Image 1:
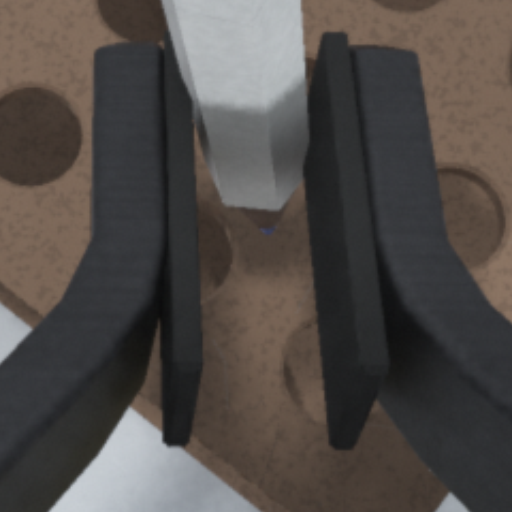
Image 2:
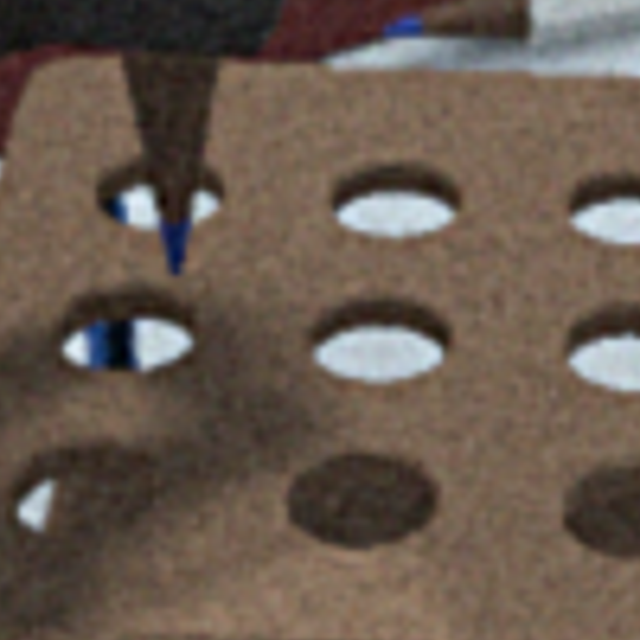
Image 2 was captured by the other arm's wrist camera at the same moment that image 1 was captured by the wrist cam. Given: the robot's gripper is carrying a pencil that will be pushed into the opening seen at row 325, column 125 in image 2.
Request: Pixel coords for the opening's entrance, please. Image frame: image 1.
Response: [180, 250]
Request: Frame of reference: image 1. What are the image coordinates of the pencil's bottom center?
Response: [268, 230]
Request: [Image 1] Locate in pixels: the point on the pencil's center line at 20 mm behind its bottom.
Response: [255, 156]
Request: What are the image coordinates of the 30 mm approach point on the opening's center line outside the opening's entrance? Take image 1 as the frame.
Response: [192, 186]
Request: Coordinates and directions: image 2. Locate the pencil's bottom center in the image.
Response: [175, 273]
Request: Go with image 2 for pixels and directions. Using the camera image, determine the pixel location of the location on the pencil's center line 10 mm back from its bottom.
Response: [172, 143]
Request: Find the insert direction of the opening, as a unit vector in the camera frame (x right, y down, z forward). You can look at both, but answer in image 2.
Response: [0.00, 0.74, 0.68]
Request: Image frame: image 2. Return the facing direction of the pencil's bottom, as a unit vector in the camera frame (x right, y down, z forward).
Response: [-0.02, 0.85, 0.53]
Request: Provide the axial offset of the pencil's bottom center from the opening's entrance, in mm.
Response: 9.1
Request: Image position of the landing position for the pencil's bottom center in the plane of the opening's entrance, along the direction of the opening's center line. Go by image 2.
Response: [182, 374]
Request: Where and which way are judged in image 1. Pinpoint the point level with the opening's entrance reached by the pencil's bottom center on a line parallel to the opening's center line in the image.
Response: [260, 246]
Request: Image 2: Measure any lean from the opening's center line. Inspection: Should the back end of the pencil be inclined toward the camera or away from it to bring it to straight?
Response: The back end should be inclined 10° toward the camera.
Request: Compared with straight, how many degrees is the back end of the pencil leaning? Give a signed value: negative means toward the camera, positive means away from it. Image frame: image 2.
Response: +10°
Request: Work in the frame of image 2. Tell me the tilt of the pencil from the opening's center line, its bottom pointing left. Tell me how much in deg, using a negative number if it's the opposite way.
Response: +3
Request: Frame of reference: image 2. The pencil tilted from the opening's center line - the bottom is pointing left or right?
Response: Left
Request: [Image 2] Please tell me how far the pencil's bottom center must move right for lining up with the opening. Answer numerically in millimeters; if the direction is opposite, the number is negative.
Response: -4.0
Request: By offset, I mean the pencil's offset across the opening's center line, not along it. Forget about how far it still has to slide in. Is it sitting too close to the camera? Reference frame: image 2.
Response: Yes
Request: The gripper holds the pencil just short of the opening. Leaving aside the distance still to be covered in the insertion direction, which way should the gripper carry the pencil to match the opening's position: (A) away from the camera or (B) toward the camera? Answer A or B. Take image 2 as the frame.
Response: A
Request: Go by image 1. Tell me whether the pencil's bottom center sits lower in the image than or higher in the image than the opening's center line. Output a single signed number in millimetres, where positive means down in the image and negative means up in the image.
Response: -0.3
